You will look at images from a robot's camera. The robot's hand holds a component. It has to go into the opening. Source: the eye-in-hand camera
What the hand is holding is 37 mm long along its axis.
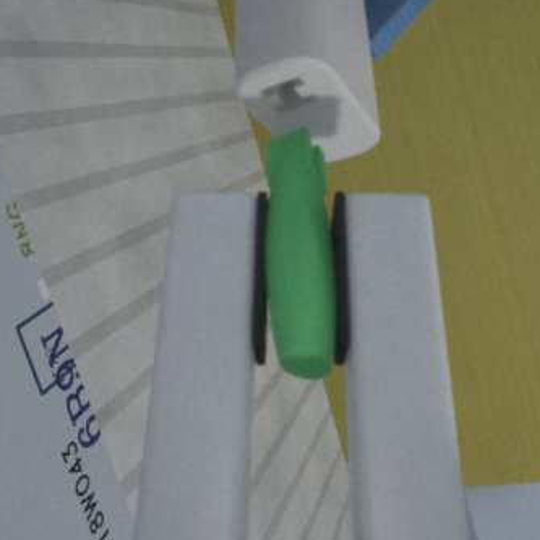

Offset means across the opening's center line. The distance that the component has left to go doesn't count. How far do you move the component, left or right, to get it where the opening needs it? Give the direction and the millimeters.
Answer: 1 mm left

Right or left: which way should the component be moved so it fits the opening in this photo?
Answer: left

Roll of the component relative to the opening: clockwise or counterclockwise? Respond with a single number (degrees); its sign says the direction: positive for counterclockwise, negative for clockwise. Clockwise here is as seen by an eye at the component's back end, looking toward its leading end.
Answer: 0

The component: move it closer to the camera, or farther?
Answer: Closer

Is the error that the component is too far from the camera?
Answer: Yes

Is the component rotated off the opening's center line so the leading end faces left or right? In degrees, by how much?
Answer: 0 degrees

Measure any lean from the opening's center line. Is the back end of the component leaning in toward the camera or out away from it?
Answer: toward

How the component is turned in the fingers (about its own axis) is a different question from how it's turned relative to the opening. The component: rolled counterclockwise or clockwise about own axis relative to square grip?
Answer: Counterclockwise
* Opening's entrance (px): [289, 96]
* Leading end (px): [295, 145]
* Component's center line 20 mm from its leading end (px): [300, 248]
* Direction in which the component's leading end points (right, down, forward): [-0.03, -0.73, 0.68]
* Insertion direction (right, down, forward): [-0.04, -0.85, 0.53]

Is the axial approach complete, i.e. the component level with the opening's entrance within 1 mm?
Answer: No
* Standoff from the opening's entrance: 4 mm
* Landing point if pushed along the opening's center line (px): [295, 125]
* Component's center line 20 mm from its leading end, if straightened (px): [300, 261]
